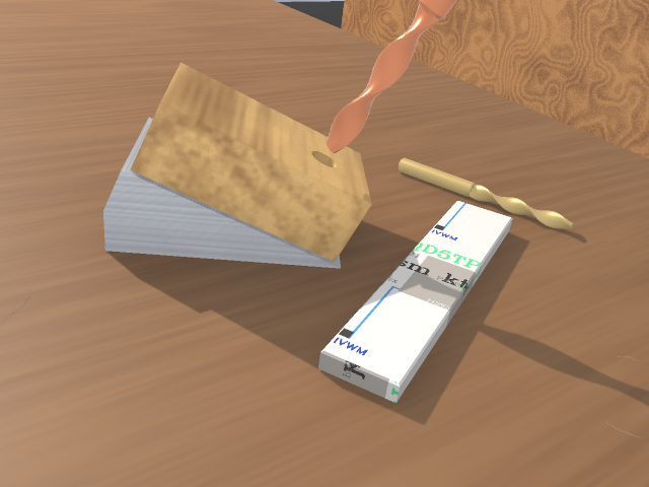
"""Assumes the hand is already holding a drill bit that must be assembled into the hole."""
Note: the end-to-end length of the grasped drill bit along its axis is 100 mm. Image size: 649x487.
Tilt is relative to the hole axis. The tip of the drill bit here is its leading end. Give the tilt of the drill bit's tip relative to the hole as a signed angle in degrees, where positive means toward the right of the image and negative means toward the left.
-5.1°

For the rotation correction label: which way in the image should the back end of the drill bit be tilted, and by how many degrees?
Left, 5.1°

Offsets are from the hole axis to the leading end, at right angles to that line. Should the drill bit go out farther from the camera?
Yes
